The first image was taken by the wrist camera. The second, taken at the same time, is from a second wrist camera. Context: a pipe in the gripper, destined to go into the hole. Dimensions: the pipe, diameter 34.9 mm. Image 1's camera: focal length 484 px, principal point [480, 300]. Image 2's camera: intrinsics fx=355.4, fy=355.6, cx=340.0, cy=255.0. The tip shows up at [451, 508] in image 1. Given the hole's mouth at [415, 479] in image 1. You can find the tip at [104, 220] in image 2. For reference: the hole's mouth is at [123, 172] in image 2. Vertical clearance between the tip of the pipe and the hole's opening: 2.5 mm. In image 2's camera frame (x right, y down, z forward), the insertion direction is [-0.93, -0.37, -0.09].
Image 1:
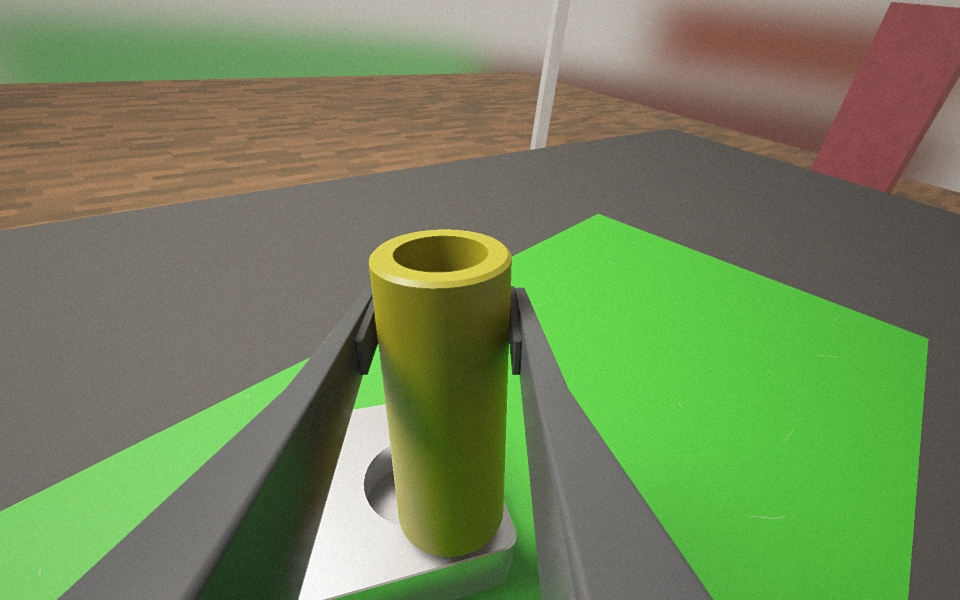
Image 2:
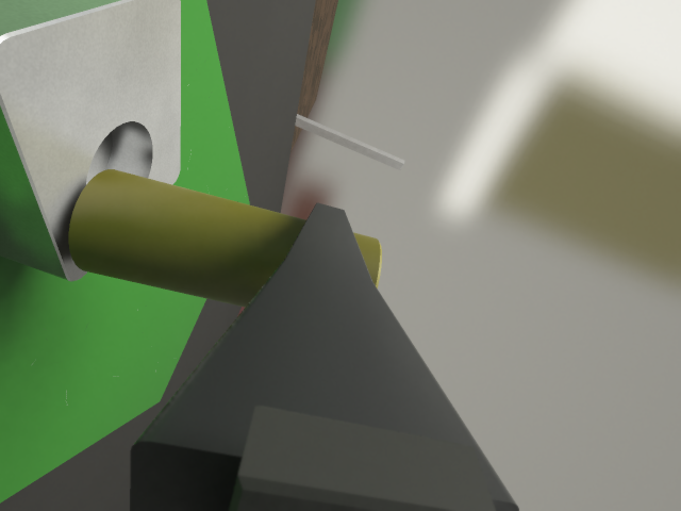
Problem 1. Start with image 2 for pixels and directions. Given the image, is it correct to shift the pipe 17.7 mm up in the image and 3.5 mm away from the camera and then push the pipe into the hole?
Not yet. Swing the pipe's tail end 7.5° down in the image, pivoting on its tip. Then make that move, and push it straight in.
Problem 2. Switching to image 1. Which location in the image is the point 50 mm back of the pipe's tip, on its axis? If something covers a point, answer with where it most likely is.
[446, 389]
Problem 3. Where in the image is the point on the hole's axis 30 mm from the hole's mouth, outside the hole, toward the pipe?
[417, 421]
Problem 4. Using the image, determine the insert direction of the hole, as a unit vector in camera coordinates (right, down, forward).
[-0.10, 0.83, 0.55]
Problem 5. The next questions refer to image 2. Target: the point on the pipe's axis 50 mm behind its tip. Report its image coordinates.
[252, 257]
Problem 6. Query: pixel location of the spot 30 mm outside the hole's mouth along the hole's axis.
[206, 205]
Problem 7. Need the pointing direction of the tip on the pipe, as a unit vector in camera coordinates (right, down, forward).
[-0.96, -0.24, -0.13]
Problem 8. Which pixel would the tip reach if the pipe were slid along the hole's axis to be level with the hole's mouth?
[96, 218]
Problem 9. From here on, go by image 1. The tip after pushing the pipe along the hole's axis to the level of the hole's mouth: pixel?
[450, 512]
